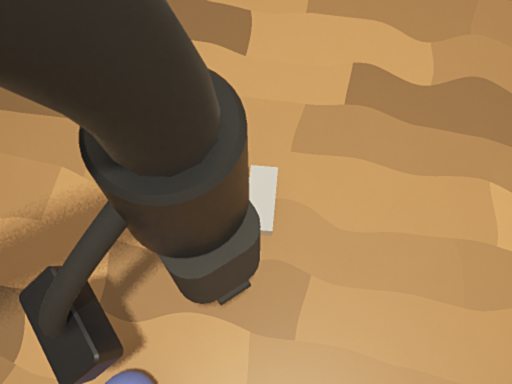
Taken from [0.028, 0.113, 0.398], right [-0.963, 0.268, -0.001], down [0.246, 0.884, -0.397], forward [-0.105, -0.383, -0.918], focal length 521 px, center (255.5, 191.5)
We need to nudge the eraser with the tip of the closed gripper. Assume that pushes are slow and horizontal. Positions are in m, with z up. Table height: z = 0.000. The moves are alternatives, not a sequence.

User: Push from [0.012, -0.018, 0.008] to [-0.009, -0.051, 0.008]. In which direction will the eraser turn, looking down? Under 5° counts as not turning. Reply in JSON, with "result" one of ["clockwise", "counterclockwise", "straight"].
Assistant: {"result": "straight"}

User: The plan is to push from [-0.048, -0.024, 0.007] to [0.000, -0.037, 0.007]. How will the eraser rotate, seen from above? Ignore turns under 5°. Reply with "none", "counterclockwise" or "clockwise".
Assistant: clockwise

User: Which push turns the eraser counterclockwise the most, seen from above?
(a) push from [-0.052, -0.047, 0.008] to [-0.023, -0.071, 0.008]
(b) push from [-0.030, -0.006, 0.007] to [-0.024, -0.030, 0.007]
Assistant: (a)

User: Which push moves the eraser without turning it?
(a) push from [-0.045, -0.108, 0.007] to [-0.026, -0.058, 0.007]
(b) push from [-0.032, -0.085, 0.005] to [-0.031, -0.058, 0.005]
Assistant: (a)

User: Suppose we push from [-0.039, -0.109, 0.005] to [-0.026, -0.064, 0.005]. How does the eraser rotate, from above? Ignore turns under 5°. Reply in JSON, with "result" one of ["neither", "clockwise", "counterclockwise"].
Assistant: {"result": "neither"}

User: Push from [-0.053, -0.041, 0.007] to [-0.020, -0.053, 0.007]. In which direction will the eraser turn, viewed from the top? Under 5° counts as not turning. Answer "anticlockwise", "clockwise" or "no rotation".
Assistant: anticlockwise

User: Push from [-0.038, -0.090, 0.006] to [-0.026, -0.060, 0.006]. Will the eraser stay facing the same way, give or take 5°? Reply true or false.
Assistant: true

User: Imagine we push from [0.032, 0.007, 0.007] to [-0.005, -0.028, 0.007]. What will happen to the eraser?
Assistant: It slides along with almost no turn.
